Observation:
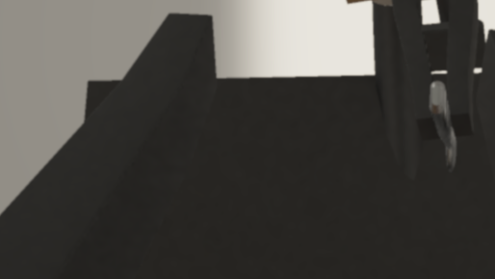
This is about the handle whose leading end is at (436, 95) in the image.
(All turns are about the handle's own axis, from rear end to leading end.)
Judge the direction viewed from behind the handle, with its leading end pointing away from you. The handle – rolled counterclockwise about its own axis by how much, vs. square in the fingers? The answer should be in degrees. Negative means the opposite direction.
9

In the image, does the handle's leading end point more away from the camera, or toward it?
toward
